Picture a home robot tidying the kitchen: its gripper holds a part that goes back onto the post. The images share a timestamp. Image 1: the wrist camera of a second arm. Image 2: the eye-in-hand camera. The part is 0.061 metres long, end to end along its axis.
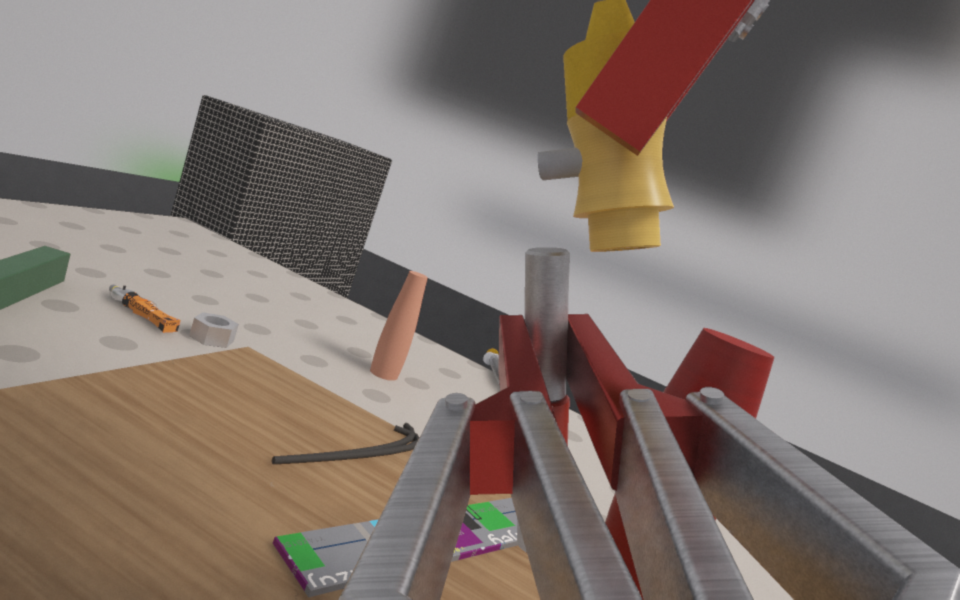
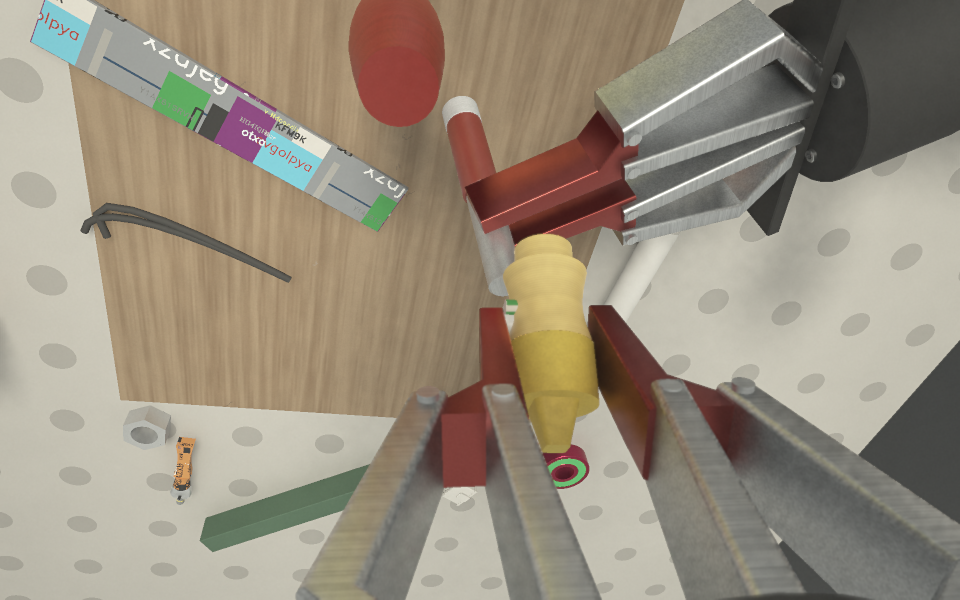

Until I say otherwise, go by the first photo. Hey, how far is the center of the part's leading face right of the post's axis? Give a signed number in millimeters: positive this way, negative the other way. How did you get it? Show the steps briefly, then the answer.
Leading end at x=624, y=249, post at x=547, y=249
Gap along the axis ≈ 1.8 mm
Pushed straight on, it lands at x=624, y=256
Its miss has a component of 77.1 px right
Scale that way ≈ 3.9 px/mm
Offset = 77.1 / 3.9 = 19.8 mm
Answer: 19.8
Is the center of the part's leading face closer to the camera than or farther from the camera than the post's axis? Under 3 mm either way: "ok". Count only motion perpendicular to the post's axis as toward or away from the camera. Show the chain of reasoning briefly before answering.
The first photo: leading end at x=624, y=249, post at x=547, y=249
The second photo: leading end at x=542, y=249, post at x=507, y=286
Let g be the gap along the axis, d the offset away from the first photo's camera, and s the offset to the right in the first photo
s ≈ 19.8 mm
In the first photo it looks 0.4 mm out along the axis: 0.99 g + 0.14 d - 0.01 s = 0.4
In the second photo it looks 13.2 mm across the axis (right is positive): -0.98 d + 0.22 s = 13.2
Solving: g = 1.9 mm, d = -9.0 mm
Answer: Closer
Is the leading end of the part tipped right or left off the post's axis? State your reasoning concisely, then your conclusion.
Leading end at x=624, y=249
50 mm back along its center line: x=612, y=47
If it were straight, that would be at x=635, y=35
The difference has a component of 20.8 px left
At about 4.27 px/mm, that's 20.8 / 4.27 = 4.9 mm
Its rear end leans asin(4.9 / 50) = 6° that way, so its leading end points right
Answer: Right
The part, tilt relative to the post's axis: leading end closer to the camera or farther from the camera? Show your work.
If it were straight, the part would be seen about 82° from end-on
It's seen about 92° from end-on
Its rear end leans 92 - 82 = 10° farther from the camera, so its leading end points closer to the camera
Answer: Closer
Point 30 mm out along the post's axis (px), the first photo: x=550, y=135
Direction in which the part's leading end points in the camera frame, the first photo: [0.07, 1.00, 0.02]
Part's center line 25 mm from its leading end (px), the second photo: x=547, y=324
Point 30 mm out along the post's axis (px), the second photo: x=528, y=367
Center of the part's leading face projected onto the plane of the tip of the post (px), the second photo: x=541, y=245
